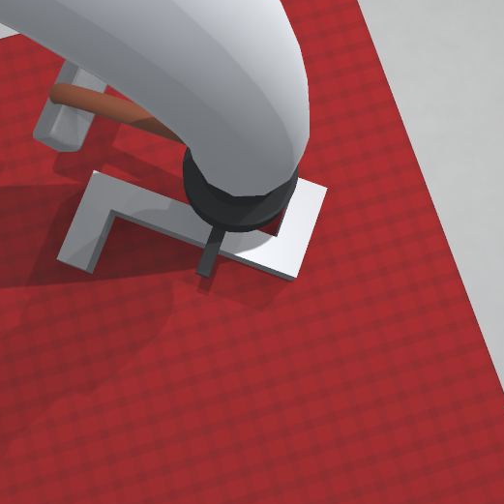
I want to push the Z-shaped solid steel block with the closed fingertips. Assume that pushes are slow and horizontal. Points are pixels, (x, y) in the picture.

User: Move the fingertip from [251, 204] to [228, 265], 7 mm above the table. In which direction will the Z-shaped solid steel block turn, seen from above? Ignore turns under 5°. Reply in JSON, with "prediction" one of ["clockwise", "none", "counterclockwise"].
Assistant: {"prediction": "clockwise"}
